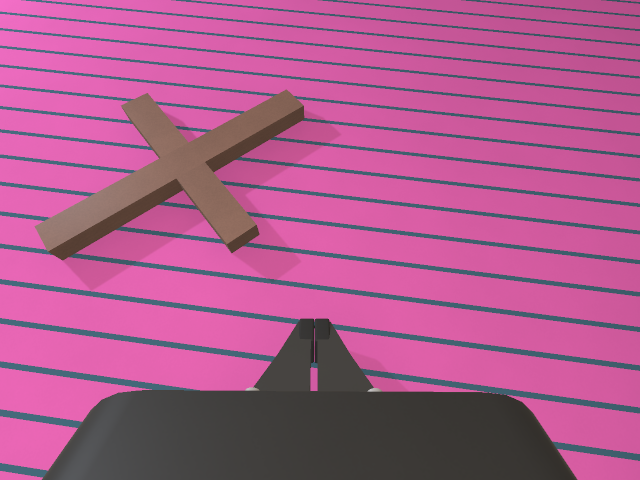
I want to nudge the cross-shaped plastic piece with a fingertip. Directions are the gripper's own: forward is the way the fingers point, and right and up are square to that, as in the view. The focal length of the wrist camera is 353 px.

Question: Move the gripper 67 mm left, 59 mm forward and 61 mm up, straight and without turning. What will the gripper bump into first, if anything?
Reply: The cross-shaped plastic piece

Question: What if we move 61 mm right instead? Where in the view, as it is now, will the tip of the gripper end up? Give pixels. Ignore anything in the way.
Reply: (455, 330)
